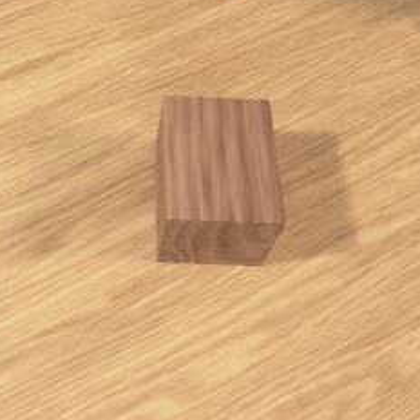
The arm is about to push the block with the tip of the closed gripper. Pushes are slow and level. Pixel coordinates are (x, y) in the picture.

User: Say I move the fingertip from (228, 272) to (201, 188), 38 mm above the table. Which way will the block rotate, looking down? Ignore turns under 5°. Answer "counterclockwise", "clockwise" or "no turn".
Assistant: clockwise

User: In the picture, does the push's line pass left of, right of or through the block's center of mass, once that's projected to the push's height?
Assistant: Left of it

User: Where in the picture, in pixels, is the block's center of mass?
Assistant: (212, 181)

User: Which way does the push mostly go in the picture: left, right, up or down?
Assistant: up
